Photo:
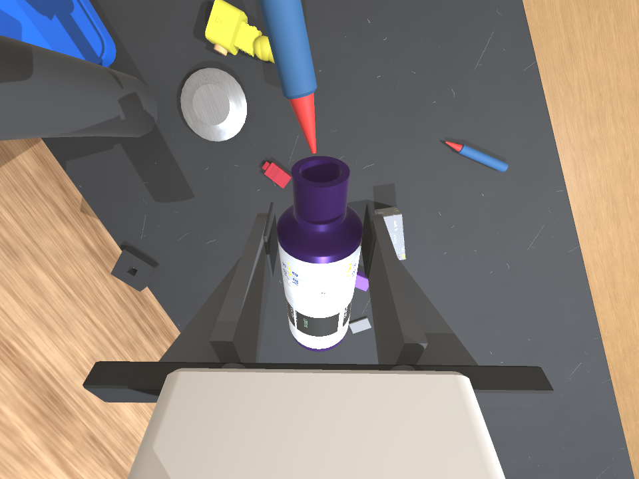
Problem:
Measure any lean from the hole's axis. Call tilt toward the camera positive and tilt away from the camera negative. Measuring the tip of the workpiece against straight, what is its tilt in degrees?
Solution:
+7°
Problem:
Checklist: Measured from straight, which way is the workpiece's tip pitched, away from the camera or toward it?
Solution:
The tip is pitched 7° toward the camera.
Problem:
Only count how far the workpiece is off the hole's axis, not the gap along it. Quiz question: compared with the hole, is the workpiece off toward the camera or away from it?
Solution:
Away from it
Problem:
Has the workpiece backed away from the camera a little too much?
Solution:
Yes
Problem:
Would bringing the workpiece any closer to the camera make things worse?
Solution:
No
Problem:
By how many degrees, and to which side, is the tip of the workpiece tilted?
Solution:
12° to the right
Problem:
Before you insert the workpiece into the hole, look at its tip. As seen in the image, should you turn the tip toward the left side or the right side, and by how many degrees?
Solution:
The left side, 12 degrees
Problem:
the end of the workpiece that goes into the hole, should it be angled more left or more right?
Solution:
left
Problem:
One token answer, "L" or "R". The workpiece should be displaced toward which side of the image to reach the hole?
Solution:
R
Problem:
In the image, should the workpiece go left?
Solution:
No
